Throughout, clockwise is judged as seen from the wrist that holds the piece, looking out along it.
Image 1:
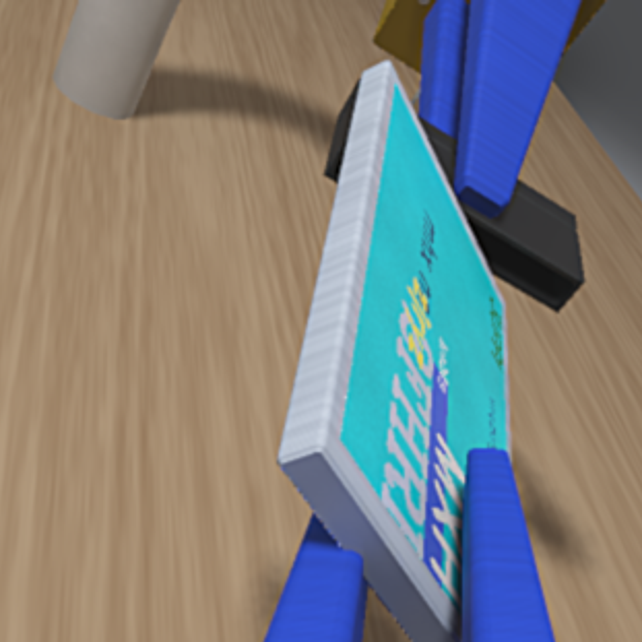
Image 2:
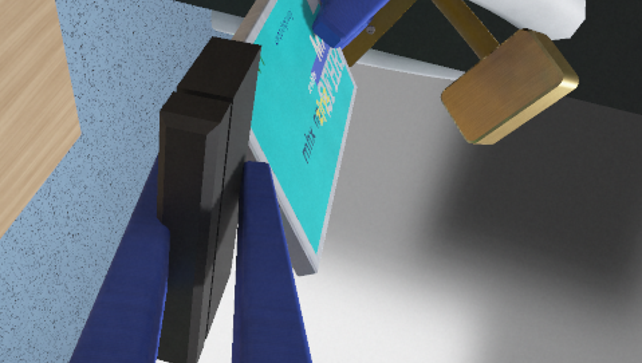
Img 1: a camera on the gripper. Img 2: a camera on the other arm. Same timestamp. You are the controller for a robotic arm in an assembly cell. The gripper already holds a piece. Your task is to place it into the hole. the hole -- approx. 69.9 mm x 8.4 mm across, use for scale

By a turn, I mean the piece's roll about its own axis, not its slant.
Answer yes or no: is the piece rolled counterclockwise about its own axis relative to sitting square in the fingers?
Yes
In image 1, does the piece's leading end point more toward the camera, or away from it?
Away
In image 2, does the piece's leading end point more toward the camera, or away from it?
Toward
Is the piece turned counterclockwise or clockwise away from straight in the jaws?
Counterclockwise
